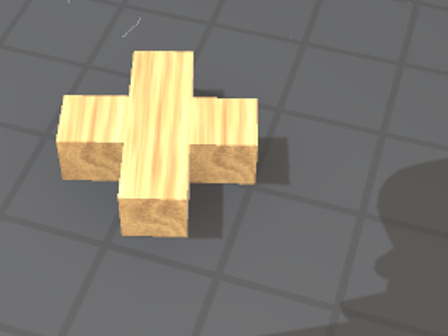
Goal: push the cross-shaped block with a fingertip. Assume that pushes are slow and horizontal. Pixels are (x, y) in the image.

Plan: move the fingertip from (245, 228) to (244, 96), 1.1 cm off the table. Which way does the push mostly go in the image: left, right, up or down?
up

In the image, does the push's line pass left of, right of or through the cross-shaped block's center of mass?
Right of it

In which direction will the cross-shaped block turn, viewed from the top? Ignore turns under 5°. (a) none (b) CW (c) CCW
c
